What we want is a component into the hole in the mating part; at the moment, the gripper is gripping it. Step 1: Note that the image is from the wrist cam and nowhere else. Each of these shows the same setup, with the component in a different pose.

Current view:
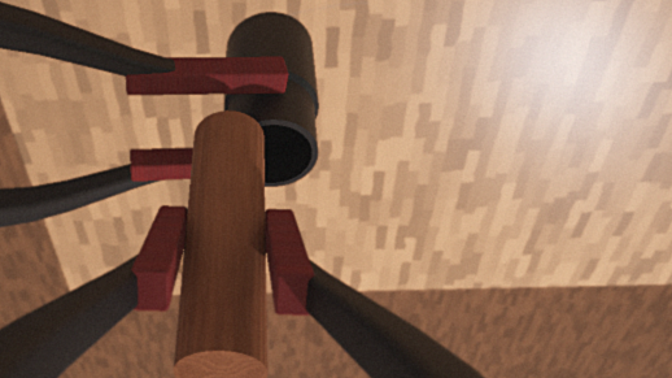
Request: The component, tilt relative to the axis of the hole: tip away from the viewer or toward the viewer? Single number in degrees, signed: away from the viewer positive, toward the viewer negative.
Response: 0
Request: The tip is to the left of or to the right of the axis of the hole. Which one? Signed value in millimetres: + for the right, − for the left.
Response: -12.2
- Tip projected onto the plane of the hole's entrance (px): (229, 135)

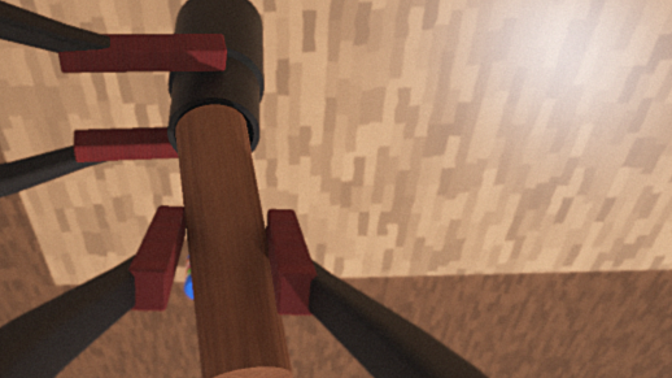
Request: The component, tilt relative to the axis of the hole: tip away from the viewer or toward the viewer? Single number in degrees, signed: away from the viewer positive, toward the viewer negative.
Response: -6
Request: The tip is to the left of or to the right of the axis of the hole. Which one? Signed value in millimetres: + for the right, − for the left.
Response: -0.8
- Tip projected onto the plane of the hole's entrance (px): (211, 119)

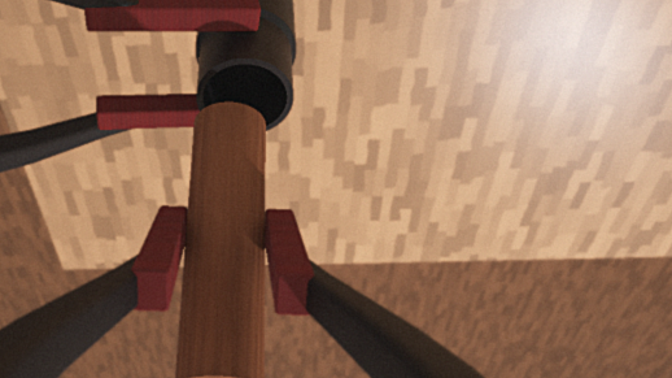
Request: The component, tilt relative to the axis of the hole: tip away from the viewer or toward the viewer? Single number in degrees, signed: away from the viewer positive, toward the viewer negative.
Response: -9
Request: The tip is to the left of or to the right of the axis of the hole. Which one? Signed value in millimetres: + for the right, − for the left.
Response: -3.9
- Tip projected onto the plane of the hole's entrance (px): (230, 109)
